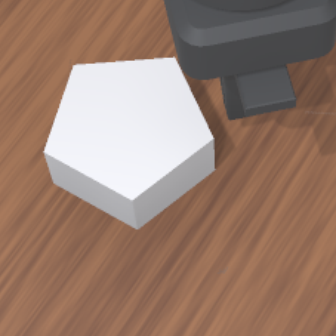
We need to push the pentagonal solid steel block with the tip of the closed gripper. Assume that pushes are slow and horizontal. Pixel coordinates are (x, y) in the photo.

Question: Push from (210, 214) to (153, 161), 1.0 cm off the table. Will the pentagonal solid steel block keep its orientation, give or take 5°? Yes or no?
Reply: Yes
